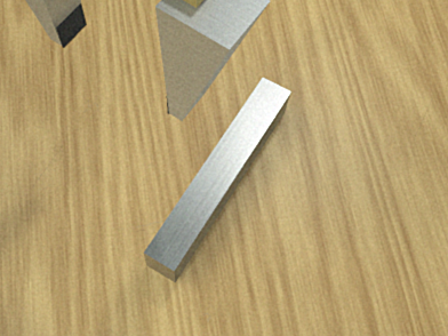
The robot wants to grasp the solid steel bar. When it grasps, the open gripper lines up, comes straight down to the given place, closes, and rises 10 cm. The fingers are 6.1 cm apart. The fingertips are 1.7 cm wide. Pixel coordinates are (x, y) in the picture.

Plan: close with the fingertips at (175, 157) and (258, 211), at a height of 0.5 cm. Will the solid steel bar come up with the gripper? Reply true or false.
true
